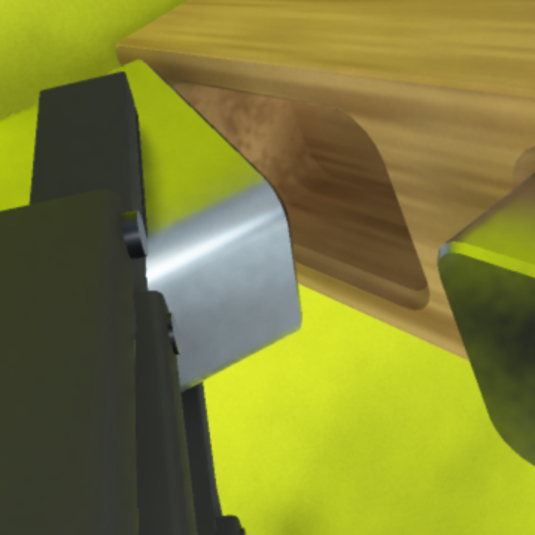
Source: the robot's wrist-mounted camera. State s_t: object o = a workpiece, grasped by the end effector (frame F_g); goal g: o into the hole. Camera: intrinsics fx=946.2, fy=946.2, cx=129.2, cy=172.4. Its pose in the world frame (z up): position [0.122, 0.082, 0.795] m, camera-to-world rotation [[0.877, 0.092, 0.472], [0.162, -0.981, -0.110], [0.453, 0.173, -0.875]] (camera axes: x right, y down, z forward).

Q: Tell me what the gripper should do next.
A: Tilt the workpiece's back end 9° down in the image and 5° closer to the camera, pivoting on its leading end. Twist it 18° counterclockwise, as seen from its back end. Shift the workpiece 6.3 mm down in the image and 5.7 mm closer to the camera. Then push it straight in.

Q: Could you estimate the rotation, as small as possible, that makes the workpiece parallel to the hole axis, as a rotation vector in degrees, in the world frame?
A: [-5, 7, 6]

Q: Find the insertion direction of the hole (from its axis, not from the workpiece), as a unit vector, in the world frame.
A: [0.79, 0.61, 0.00]

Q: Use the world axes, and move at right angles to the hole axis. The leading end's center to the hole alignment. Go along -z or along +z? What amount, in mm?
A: 8.0 mm +z

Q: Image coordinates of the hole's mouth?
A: (286, 186)

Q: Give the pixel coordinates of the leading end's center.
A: (216, 185)

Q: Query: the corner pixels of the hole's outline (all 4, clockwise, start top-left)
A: (171, 87), (360, 123), (427, 308), (235, 229)

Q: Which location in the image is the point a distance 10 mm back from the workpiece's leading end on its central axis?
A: (161, 211)

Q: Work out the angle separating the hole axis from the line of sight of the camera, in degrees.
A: 65

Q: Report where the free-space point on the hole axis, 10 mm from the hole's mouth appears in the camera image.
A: (237, 220)

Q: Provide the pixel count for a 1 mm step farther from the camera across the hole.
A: 2.8

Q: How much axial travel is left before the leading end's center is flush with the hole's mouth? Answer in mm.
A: 7.3 mm

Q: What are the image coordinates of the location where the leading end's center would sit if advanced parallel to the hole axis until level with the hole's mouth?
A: (250, 162)
